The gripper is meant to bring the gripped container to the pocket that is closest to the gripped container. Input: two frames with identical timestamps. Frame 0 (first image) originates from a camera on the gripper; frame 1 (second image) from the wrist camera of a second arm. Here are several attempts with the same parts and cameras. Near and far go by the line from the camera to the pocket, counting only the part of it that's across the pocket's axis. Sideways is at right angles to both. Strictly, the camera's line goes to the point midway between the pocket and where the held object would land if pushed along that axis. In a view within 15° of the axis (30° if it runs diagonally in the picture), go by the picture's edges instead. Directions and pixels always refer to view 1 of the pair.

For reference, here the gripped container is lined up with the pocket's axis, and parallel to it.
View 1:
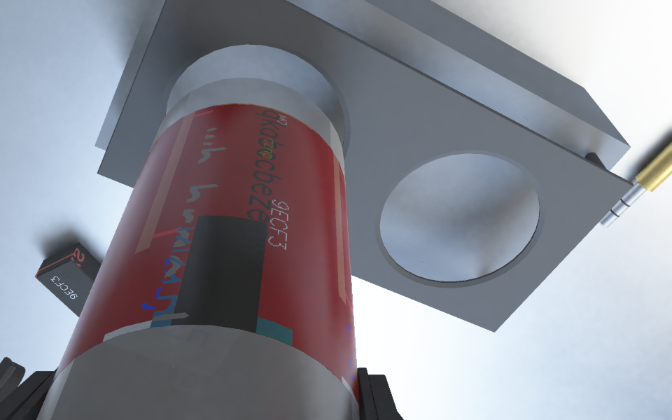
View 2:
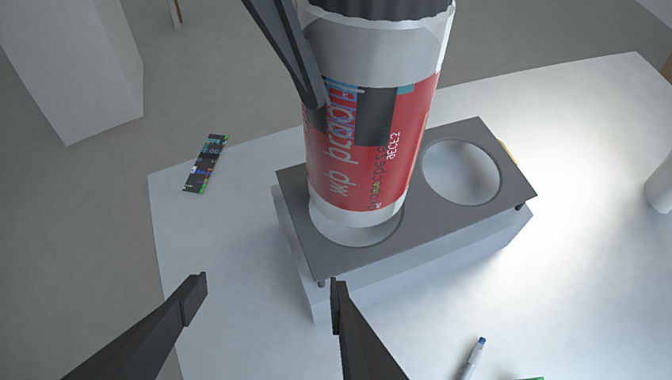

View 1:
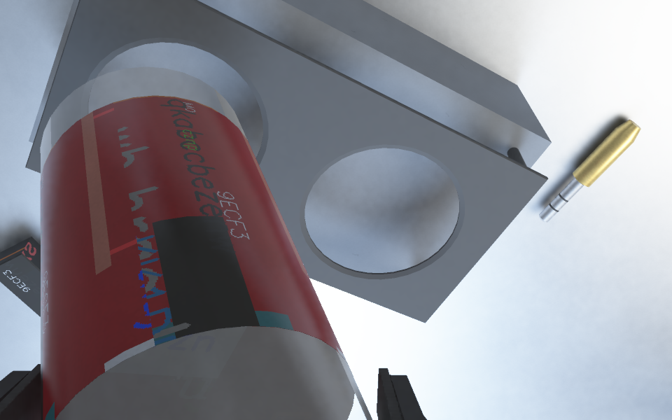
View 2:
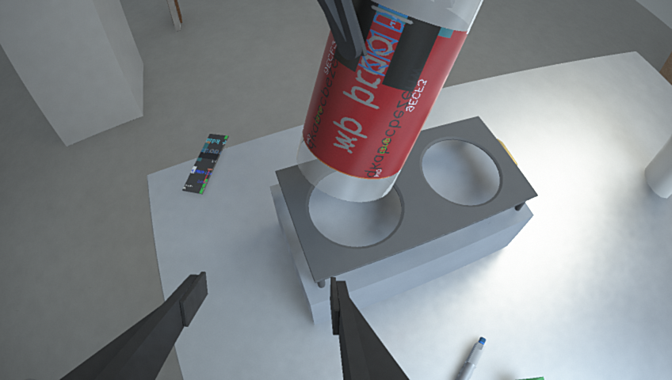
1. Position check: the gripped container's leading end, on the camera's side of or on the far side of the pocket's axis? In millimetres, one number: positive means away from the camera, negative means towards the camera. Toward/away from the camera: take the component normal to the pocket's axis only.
-7.0
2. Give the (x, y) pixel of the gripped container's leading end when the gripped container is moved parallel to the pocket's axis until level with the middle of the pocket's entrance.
[167, 104]
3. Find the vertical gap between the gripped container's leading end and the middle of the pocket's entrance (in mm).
33.8

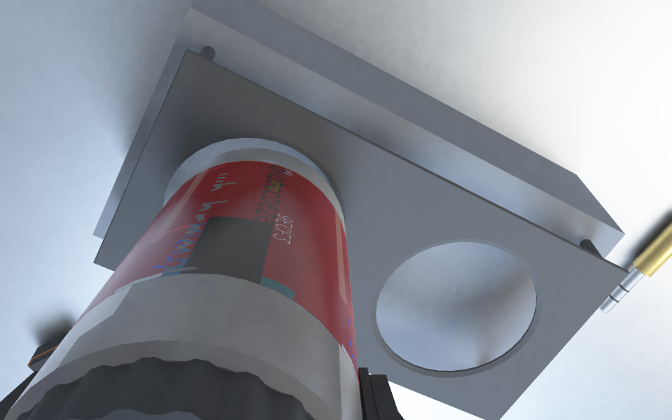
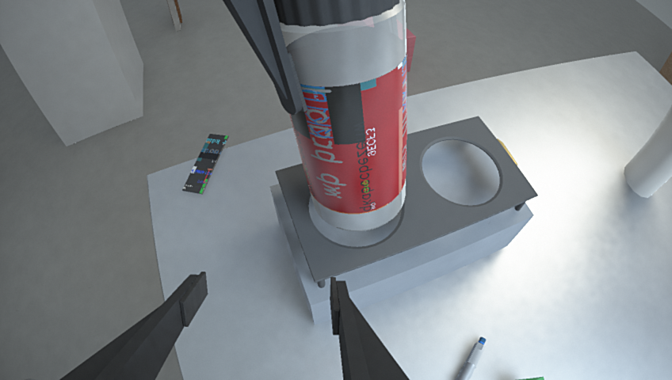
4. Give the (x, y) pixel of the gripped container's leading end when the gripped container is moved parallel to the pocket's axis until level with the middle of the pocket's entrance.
[259, 221]
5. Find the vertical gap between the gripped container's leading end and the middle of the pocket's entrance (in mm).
7.8

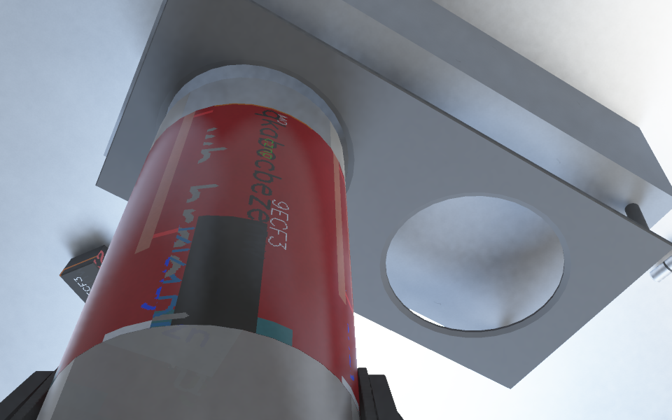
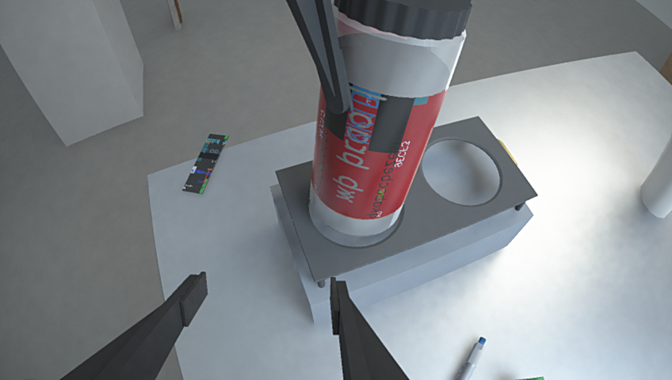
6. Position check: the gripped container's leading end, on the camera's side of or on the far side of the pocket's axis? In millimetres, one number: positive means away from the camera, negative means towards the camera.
-0.3
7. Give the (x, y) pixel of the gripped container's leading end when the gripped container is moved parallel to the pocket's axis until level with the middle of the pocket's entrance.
[254, 154]
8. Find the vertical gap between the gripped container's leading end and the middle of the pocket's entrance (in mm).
4.6
